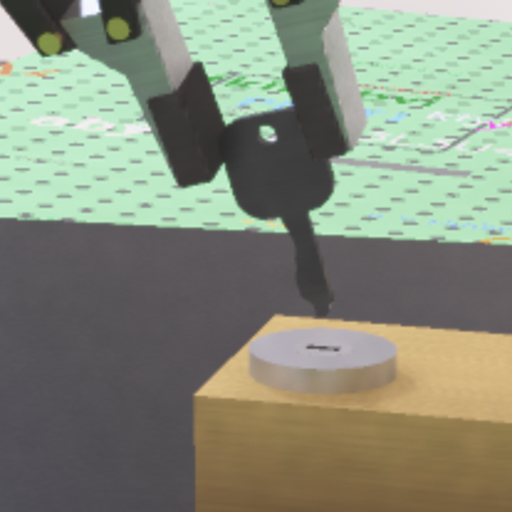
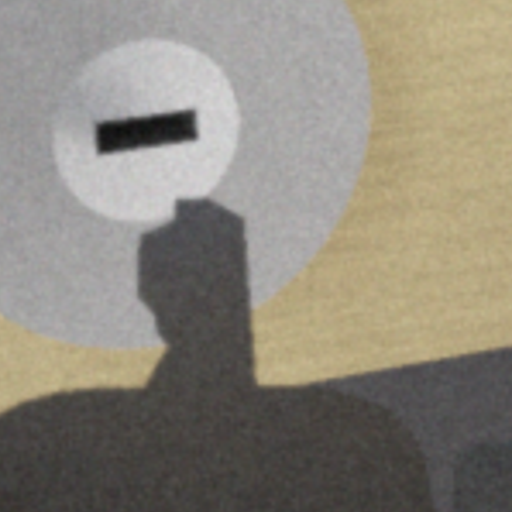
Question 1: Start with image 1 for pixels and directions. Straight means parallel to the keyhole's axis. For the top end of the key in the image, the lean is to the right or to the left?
left

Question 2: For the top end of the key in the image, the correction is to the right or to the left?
right

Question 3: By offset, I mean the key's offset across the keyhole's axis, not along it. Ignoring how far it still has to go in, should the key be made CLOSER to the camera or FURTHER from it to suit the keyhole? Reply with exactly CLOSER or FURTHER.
FURTHER
